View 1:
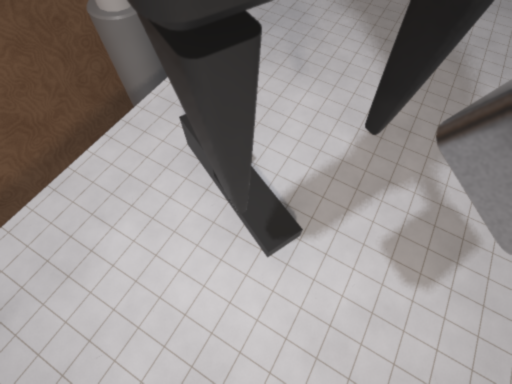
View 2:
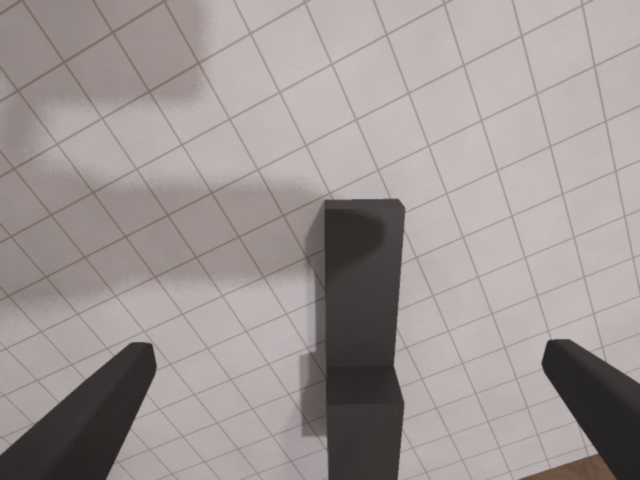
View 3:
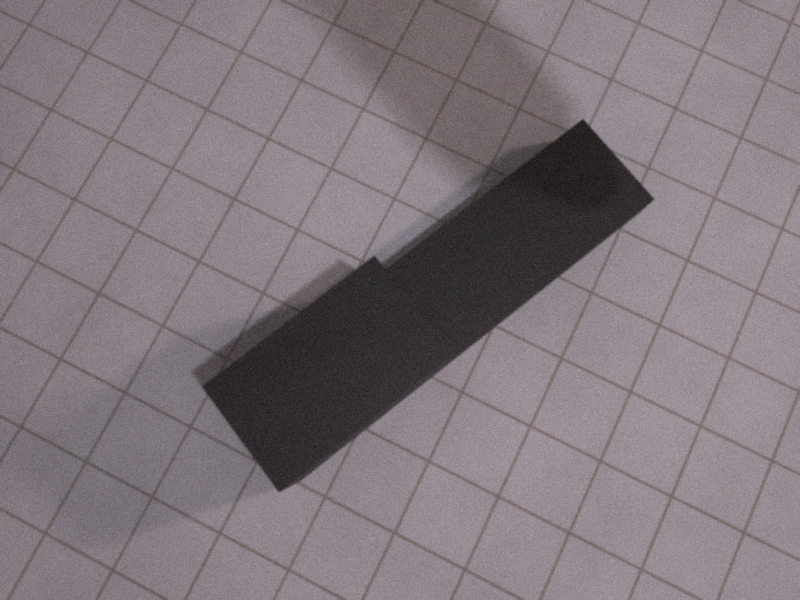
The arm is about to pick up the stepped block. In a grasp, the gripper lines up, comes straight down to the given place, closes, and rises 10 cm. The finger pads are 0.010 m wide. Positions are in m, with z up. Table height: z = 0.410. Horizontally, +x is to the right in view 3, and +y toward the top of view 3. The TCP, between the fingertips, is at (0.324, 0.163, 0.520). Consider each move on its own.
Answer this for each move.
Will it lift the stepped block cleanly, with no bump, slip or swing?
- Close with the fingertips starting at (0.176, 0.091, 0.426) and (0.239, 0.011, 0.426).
No.
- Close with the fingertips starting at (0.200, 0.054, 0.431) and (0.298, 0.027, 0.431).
No.
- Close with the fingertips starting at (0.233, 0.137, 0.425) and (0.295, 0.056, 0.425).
Yes.
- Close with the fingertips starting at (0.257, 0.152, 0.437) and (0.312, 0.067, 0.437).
No.
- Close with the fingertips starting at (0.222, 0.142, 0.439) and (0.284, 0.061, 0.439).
Yes.
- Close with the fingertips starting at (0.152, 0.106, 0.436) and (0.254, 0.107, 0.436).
No.
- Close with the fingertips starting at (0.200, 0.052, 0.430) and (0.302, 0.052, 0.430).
No.
